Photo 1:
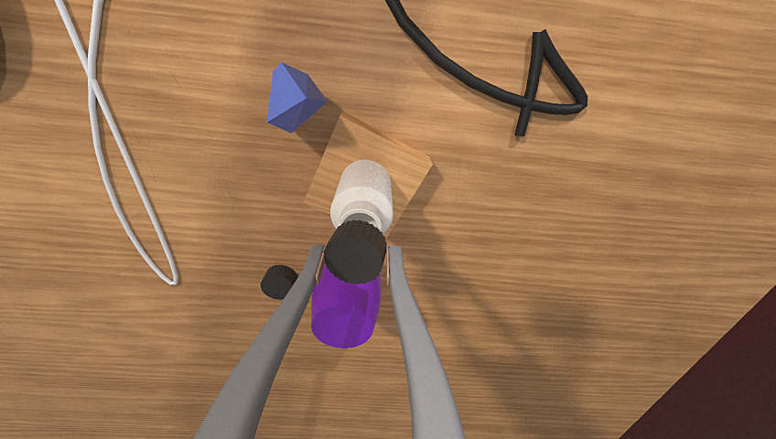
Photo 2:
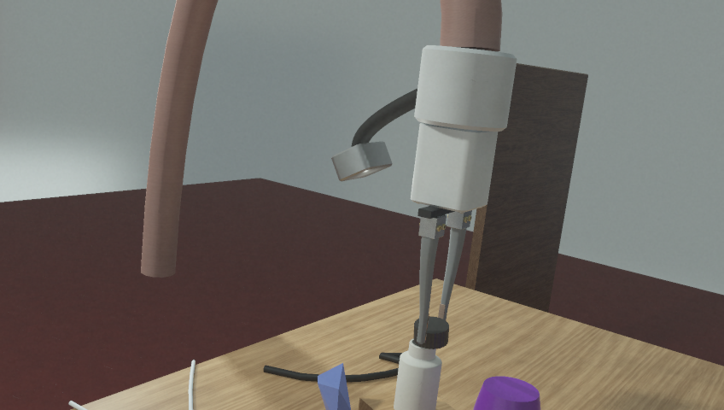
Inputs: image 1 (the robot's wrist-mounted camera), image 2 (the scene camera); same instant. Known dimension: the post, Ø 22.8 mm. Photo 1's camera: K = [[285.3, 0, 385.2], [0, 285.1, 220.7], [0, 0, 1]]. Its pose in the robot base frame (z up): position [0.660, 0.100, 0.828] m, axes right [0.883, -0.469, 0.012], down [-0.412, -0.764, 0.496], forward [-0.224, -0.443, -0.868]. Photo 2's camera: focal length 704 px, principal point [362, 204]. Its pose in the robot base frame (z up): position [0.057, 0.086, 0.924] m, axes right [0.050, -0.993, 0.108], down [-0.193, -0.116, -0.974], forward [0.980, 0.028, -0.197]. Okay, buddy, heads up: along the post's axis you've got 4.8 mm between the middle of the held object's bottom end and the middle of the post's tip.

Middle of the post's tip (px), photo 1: [360, 228]
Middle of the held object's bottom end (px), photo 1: [359, 244]
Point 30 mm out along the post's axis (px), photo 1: [355, 264]
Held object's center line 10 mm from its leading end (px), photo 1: [354, 255]
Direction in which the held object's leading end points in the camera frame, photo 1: [0.16, -0.49, 0.86]
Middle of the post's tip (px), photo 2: [423, 343]
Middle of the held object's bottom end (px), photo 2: [430, 340]
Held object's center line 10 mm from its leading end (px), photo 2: [431, 329]
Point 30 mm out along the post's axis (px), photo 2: [427, 309]
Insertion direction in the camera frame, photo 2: [-0.11, 0.97, 0.20]
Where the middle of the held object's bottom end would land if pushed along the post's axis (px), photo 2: [430, 345]
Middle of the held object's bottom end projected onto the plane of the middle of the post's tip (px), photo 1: [360, 239]

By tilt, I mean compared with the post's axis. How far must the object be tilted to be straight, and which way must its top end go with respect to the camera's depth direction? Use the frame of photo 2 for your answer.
9 degrees, top end away from the camera

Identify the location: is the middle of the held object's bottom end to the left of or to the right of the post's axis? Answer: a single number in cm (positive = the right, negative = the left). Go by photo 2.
0.59

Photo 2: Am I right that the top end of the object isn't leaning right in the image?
Yes

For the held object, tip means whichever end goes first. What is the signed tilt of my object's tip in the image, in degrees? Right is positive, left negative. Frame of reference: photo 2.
4°

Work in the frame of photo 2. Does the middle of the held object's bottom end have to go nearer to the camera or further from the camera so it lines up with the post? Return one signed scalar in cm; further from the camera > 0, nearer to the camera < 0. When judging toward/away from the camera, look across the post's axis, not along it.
0.27

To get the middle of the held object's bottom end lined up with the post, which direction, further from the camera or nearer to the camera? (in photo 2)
Further
